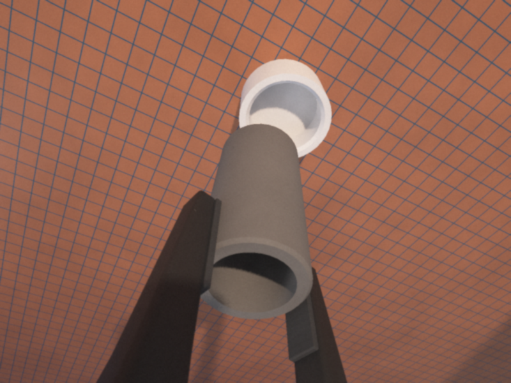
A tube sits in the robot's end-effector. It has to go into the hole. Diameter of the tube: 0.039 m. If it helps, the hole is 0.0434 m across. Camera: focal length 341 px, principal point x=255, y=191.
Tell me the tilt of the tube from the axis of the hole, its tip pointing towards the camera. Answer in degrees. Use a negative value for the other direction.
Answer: -1
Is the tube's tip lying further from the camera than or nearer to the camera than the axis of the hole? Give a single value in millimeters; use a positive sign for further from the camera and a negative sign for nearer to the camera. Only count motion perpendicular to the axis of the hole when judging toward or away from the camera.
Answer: 2.1
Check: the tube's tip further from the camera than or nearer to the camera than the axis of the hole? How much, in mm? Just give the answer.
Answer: 2.1 mm further
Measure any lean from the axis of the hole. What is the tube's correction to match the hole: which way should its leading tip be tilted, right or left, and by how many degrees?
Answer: Left, 2 degrees
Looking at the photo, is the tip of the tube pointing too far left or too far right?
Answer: It's pointing too far right.
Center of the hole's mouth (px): x=285, y=120
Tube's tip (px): x=259, y=159
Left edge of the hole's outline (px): x=249, y=124
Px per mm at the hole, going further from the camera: 1.6
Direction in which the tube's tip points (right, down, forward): [0.04, -0.58, 0.82]
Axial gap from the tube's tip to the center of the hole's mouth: 39.3 mm
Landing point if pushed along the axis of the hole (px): x=259, y=126
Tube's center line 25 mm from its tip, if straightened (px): x=260, y=187
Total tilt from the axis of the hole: 3 deg
